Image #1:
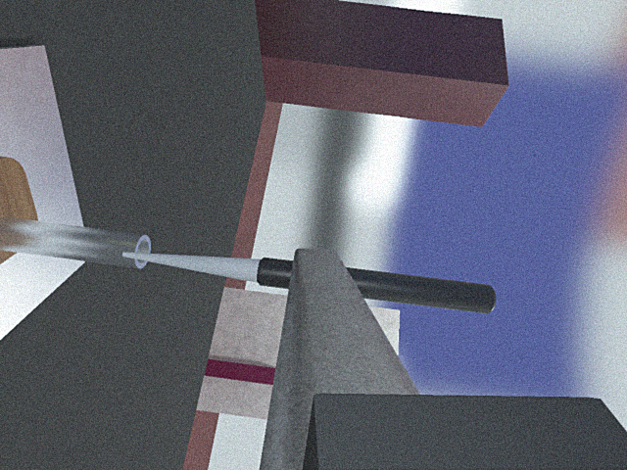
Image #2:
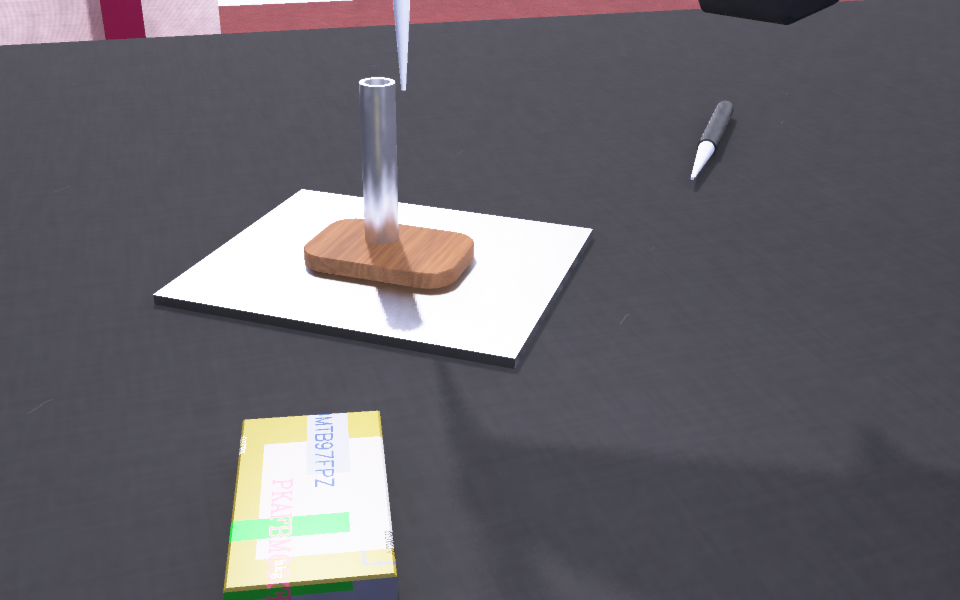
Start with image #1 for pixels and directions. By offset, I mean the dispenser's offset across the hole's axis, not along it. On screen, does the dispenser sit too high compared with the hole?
No

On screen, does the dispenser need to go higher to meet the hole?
Yes

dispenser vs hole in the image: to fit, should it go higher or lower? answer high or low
high

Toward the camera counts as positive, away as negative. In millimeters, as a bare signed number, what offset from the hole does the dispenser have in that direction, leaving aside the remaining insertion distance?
14.5

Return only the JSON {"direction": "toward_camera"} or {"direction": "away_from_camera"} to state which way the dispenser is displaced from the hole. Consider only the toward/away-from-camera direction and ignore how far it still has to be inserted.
{"direction": "toward_camera"}
